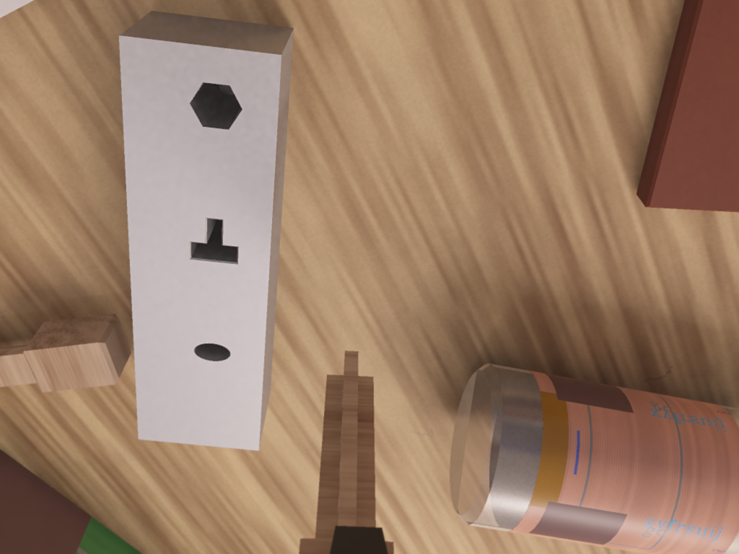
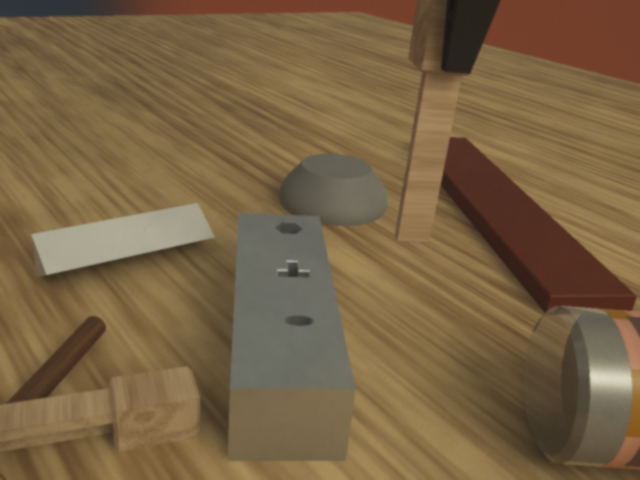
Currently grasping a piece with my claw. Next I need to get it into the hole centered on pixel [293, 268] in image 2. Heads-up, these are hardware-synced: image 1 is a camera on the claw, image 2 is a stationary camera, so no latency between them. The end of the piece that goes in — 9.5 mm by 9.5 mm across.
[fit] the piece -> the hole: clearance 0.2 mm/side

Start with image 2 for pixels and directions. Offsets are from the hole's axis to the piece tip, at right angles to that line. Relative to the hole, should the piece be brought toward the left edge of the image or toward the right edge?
It should be brought toward the left edge.
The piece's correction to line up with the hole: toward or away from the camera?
Away
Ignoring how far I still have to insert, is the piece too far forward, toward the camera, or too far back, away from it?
It's too far forward.
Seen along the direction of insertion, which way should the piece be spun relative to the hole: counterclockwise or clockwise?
It should be spun clockwise.
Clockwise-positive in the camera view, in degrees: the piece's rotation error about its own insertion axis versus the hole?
-3°
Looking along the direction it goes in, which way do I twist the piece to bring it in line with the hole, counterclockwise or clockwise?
Twist it 3° clockwise.
